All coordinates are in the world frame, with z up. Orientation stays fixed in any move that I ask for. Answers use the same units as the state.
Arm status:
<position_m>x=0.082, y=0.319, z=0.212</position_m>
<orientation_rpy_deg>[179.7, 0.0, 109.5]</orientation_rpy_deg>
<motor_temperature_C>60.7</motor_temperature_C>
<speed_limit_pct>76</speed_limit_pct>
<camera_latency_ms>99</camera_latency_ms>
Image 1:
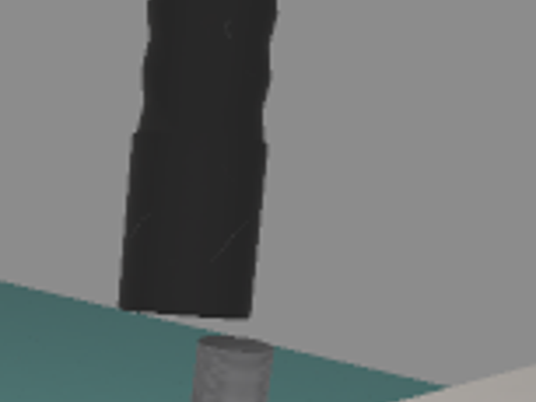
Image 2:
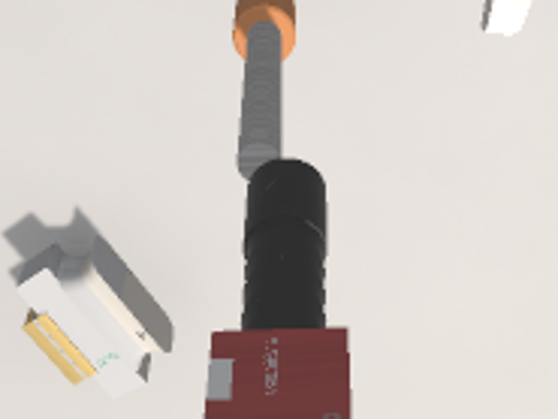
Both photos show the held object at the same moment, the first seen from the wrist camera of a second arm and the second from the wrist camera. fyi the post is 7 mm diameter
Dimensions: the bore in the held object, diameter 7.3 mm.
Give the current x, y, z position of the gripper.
x=0.082, y=0.319, z=0.212
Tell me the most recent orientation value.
[179.7, 0.0, 109.5]
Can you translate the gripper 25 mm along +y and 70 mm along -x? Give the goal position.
x=0.012, y=0.344, z=0.212
